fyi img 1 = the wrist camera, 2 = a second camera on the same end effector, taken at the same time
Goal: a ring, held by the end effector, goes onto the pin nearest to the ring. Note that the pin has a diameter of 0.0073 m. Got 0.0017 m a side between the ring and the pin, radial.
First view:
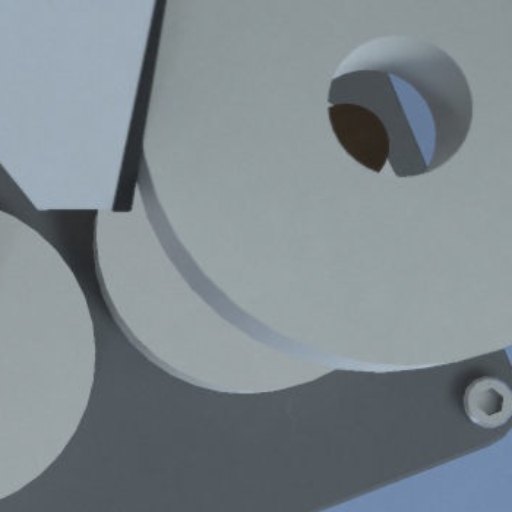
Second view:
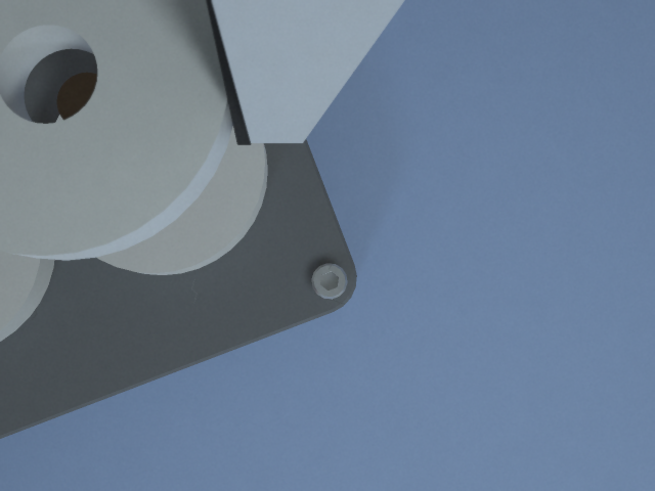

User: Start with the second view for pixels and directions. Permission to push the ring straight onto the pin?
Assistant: Yes. It's lined up and straight, so slide it straight on.
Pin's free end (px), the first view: (347, 144)
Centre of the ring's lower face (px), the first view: (369, 134)
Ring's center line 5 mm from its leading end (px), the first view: (390, 115)
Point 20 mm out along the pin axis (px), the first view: (436, 59)
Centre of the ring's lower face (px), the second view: (70, 93)
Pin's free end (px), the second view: (86, 101)
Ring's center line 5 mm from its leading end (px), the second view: (54, 80)
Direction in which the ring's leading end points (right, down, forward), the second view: [0.00, 0.09, 1.00]
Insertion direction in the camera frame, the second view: [0.00, 0.09, 1.00]
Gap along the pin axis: 5.8 mm
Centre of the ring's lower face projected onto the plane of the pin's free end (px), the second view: (86, 107)
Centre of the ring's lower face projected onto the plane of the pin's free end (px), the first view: (347, 154)
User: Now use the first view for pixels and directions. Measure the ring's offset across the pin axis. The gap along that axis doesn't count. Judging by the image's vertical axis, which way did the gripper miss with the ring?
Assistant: Down
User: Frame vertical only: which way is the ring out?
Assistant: Toward the bottom
